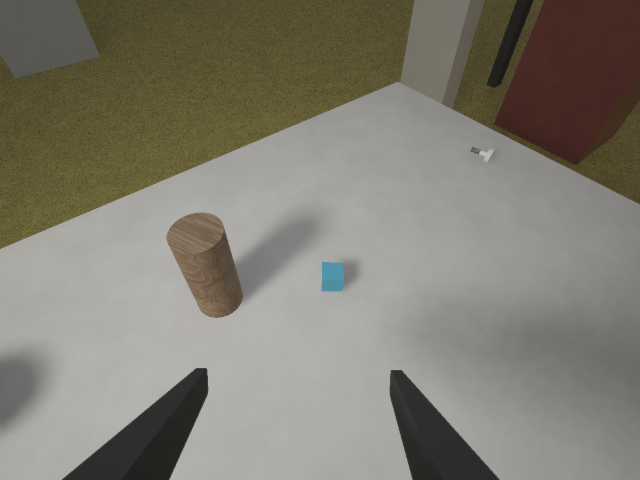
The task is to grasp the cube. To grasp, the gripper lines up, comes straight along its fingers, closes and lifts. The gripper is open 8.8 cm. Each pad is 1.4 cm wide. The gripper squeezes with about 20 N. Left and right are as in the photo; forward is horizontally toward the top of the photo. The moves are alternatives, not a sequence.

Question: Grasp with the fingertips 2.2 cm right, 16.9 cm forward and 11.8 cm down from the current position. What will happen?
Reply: The fingers miss it, and close on air.

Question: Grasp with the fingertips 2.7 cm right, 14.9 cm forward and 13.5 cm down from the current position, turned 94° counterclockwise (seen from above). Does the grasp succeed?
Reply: Yes

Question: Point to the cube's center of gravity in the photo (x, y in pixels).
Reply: (332, 276)
